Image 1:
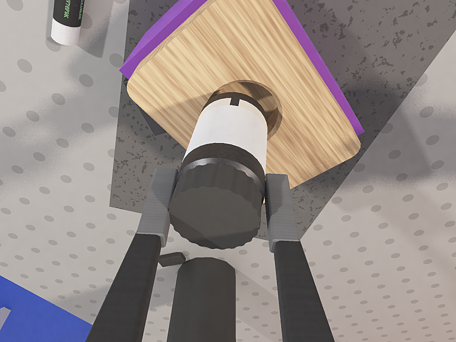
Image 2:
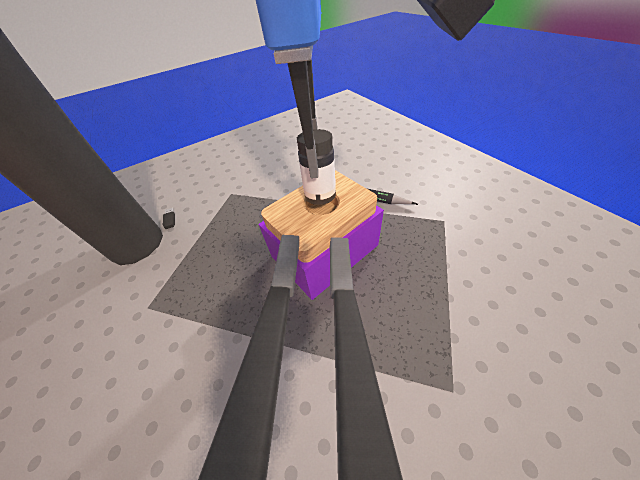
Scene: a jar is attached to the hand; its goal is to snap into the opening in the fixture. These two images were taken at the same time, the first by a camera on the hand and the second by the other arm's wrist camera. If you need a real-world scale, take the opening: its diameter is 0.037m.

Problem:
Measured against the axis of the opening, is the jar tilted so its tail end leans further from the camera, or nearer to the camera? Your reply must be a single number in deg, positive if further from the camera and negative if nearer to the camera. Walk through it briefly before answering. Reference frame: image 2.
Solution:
If it were straight, the jar would be seen about 49° from end-on
It's seen about 55° from end-on
Its tail end leans 55 - 49 = 6° further from the camera, so its leading end points nearer to the camera
=> 6
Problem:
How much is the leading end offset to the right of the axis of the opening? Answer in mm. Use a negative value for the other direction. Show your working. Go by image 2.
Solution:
Leading end at (320, 196), opening at (321, 201)
Gap along the axis ≈ 3.7 mm
Pushed straight in, it lands at (320, 199)
Its miss has a component of 0.5 px to the left
Scale that way ≈ 0.89 px/mm
Offset = 0.5 / 0.89 = 0.6 mm
=> -0.6
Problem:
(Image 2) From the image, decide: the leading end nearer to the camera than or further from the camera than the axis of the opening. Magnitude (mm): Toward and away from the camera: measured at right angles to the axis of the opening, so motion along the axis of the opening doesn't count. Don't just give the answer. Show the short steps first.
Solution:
Image 2: leading end at (320, 196), opening at (321, 201)
Image 1: leading end at (233, 121), opening at (243, 116)
Let g be the gap along the axis, d the offset away from image 2's camera, and s the offset to the right in image 2
s ≈ -0.5 mm
In image 2 it looks 6.1 mm out along the axis: 0.74 g + 0.67 d = 6.1
In image 1 it looks -5.0 mm across the axis (right is positive): -1.0 d + 0.03 s = -5.0
Solving: g = 3.7 mm, d = 5.0 mm
=> 5.0 mm further
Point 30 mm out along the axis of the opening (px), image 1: (244, 150)
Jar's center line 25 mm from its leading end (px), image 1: (228, 149)
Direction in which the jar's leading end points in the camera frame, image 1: [0.12, -0.64, 0.76]
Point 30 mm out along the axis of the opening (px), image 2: (319, 180)
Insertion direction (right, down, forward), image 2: [0.08, 0.64, 0.77]
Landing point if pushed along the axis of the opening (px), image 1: (233, 117)
